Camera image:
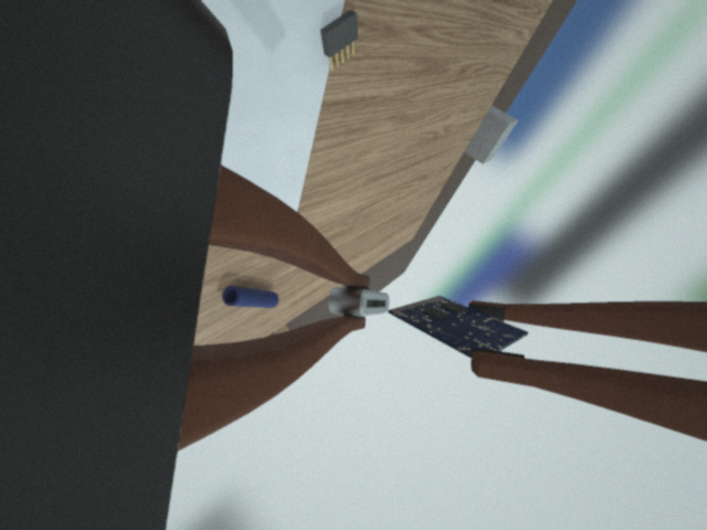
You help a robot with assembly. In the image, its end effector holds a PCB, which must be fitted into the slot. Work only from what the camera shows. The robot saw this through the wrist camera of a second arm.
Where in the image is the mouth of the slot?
(377, 303)
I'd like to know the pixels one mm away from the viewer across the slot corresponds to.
0.5
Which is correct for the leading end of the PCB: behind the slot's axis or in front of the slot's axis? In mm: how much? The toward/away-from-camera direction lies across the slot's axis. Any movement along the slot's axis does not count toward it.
Can't tell exactly from this view: probably between 3.0 mm in front and 7.0 mm behind. A closer look or another angle would help.
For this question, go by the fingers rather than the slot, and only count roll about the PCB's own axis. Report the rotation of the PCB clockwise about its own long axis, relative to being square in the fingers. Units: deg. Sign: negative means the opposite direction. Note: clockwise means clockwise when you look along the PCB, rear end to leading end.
-2
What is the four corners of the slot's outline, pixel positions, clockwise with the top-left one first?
(367, 299), (386, 300), (385, 306), (366, 307)
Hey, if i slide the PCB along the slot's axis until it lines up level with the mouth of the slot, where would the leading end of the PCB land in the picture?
(378, 299)
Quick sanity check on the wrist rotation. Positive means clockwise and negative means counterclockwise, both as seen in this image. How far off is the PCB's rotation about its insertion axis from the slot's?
-19°
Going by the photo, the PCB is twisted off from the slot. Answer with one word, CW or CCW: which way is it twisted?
CCW
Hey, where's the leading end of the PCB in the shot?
(415, 303)
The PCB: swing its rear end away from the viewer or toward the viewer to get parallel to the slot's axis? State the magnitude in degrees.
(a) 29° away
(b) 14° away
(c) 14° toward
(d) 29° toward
a
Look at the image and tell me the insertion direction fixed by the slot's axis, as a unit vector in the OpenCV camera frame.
[-0.94, -0.06, 0.33]
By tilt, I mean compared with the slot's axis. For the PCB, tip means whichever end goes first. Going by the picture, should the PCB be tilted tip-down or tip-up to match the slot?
tip-down
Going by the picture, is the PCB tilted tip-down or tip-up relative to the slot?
tip-up
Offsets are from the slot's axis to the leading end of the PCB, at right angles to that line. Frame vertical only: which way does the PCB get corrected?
Toward the bottom
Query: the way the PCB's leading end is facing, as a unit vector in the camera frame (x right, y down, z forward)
[-0.61, -0.26, 0.75]
